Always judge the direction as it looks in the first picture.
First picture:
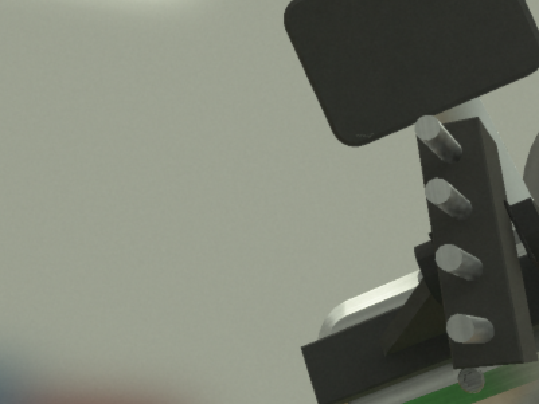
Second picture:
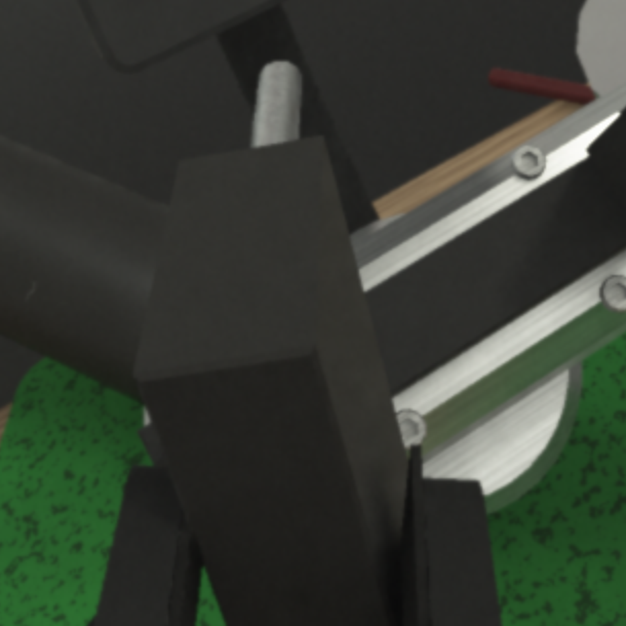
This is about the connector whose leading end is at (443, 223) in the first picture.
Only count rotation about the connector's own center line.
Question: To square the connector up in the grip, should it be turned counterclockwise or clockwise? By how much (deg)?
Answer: Counterclockwise, 15°

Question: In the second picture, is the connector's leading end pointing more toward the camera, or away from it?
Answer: Away
